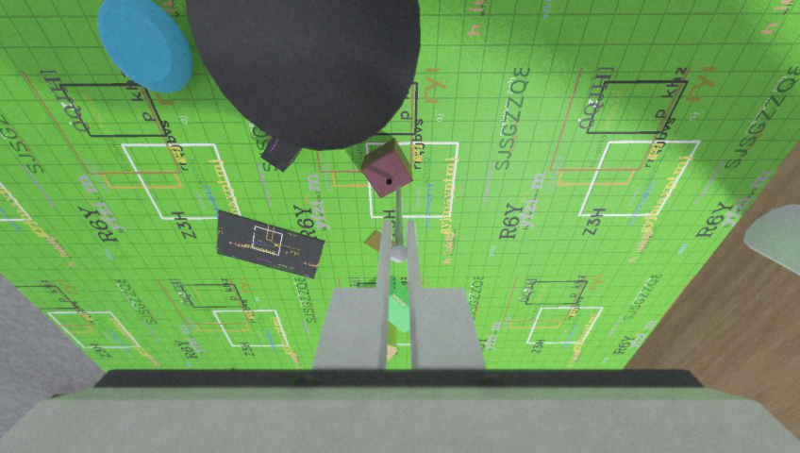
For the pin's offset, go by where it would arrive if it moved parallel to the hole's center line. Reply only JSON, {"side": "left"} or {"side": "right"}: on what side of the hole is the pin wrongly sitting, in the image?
{"side": "right"}
